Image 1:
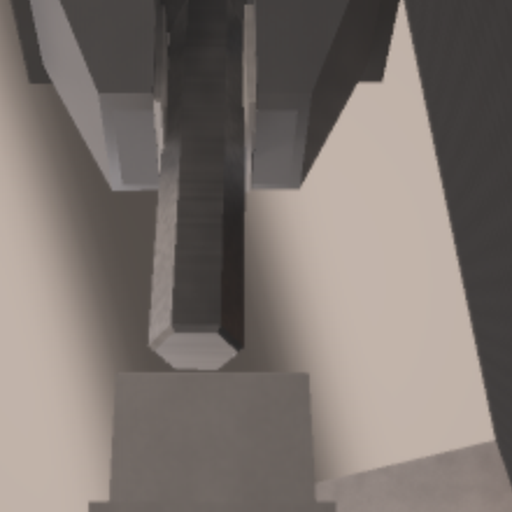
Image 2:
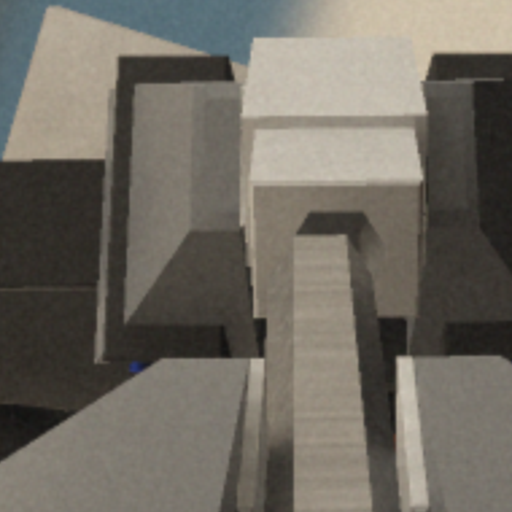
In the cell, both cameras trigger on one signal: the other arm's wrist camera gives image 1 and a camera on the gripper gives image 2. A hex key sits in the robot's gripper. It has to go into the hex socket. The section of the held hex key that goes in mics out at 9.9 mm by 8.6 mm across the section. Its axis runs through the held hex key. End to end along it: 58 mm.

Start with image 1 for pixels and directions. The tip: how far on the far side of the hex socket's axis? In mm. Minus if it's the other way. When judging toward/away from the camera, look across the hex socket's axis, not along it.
+1.9
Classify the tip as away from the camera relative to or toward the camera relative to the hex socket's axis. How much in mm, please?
away, 1.9 mm
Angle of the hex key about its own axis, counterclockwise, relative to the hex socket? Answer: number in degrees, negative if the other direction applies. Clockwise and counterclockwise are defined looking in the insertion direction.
0
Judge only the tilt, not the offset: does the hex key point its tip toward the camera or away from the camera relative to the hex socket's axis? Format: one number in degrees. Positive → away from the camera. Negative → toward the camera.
-3
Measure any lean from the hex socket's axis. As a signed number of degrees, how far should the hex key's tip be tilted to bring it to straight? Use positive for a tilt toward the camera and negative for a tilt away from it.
-3°
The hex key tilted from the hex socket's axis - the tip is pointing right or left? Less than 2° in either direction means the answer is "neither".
neither
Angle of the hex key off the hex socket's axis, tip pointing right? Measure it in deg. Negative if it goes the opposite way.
-1
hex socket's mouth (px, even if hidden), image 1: (212, 406)
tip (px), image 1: (196, 351)
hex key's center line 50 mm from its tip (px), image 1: (207, 22)
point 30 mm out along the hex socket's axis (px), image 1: (212, 163)
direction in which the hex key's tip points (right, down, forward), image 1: [-0.02, 0.82, -0.57]
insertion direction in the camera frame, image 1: [0.00, 0.86, -0.52]
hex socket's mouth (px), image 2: (336, 252)
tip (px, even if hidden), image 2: (320, 273)
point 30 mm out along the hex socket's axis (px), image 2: (342, 449)
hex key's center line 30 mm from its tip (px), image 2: (329, 474)
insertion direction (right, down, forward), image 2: [-0.01, -0.34, 0.94]
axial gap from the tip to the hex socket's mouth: 7.0 mm
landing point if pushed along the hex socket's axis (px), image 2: (320, 236)
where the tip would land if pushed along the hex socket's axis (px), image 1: (195, 414)
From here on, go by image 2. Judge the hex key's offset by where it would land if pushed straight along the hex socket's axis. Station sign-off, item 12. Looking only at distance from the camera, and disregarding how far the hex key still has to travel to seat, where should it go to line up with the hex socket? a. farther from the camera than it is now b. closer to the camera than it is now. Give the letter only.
a
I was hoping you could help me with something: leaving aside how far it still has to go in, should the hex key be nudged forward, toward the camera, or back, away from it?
back
